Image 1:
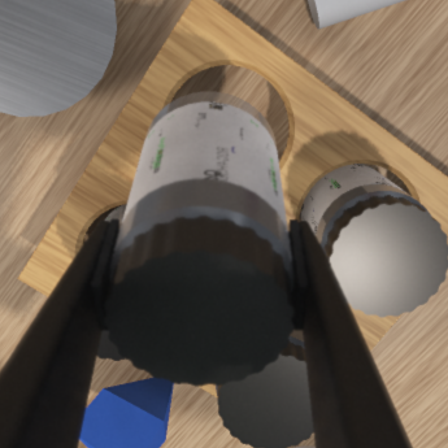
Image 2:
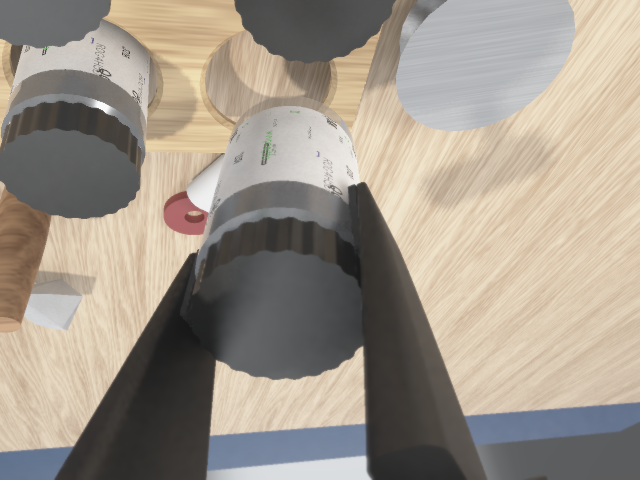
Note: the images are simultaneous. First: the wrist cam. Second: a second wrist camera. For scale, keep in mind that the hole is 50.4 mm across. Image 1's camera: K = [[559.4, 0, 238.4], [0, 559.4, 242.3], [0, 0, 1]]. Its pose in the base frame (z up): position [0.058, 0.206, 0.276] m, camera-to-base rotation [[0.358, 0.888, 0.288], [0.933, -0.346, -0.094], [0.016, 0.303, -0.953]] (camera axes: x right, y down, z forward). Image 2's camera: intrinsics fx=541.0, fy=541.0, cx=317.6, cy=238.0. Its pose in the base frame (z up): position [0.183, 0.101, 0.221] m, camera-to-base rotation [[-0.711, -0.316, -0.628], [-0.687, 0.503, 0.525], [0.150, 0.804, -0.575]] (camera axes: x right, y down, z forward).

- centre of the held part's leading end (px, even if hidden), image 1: (210, 152)
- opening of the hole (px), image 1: (227, 130)
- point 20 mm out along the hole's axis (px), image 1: (227, 136)
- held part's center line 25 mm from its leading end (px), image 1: (208, 191)
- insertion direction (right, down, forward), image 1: [-0.02, -0.30, 0.95]
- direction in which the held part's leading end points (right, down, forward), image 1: [-0.01, -0.60, 0.80]
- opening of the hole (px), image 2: (269, 87)
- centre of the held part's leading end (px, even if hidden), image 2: (291, 153)
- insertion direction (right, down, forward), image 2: [-0.15, -0.80, 0.57]
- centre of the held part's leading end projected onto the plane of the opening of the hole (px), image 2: (278, 77)
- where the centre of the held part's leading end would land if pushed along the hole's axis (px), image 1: (214, 136)
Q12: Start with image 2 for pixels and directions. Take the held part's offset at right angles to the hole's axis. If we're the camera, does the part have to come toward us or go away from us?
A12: away from us
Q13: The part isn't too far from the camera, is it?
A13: No, it isn't.
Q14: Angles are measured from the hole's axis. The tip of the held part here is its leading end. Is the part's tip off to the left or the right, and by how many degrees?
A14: The right, 6.5°
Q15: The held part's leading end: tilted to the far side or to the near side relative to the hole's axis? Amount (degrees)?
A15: 18.2° to the far side
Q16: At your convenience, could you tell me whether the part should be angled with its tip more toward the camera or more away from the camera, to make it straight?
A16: Toward
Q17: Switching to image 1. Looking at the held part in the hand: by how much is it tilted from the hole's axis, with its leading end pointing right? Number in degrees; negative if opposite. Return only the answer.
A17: 0.3
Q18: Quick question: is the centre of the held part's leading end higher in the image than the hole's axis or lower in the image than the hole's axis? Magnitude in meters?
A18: 0.0024 m lower
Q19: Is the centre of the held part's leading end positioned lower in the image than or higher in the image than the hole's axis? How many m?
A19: 0.0024 m lower
